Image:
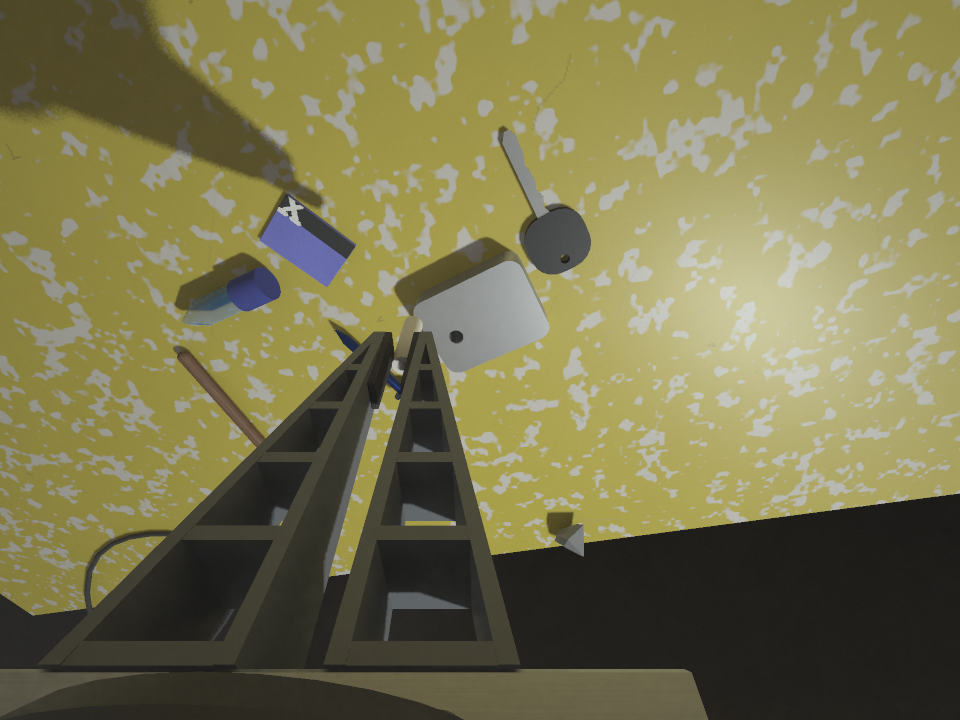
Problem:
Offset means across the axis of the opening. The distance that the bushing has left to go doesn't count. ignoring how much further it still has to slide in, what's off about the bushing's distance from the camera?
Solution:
it's too close

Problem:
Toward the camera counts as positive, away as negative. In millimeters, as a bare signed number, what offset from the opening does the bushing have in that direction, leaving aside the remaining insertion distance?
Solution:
25.2

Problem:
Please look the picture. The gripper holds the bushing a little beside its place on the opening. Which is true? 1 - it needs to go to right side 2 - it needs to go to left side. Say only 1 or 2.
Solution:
1
